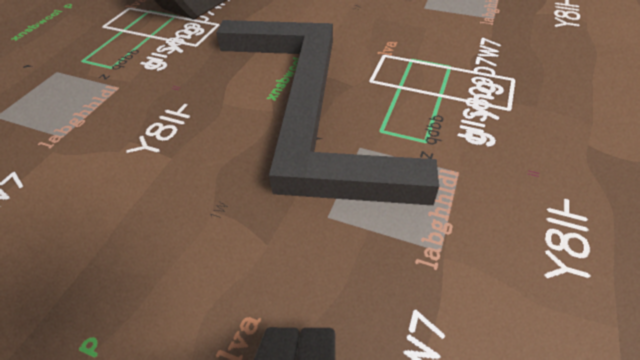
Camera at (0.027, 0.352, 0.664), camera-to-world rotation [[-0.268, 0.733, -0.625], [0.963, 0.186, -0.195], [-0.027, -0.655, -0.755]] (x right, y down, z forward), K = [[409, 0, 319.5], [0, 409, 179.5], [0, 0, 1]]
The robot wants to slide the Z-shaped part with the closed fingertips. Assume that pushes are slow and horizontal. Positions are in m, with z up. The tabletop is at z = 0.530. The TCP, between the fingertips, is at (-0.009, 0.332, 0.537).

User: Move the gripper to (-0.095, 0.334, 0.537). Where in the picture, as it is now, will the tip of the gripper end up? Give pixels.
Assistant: (364, 156)

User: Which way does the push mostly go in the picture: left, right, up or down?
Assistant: up

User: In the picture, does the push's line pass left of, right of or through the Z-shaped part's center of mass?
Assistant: Right of it

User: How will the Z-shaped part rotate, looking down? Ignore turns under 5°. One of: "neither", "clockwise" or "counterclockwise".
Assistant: counterclockwise
